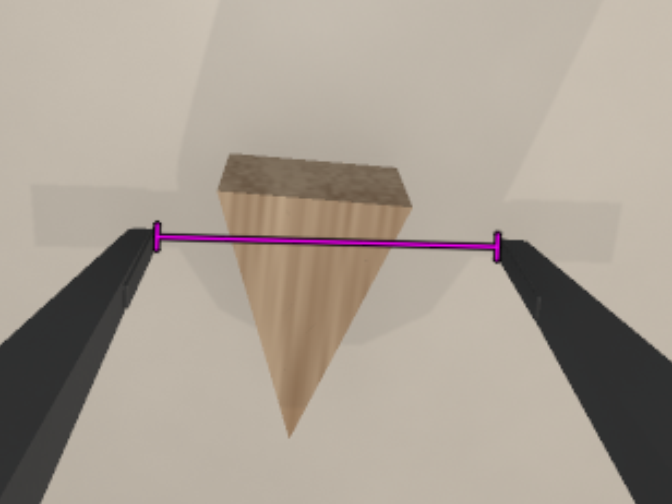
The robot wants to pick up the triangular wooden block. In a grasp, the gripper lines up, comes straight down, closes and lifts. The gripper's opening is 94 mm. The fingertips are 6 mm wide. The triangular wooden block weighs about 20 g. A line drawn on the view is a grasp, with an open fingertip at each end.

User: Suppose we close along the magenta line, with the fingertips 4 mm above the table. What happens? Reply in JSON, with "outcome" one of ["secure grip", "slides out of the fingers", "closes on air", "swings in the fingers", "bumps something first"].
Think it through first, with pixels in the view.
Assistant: Open fingertips: [156, 236] and [497, 246]
Way in: clear.
The fingers overlap it by 17 mm from their tips.
Width at the pads: 32 mm
Once gripped, the pads press on it about 20° from head-on.
Weight: about 20 g
Center of mass: [305, 258], 1 mm horizontally from the middle of where it's gripped
The pads can hold that.
Answer: {"outcome": "secure grip"}
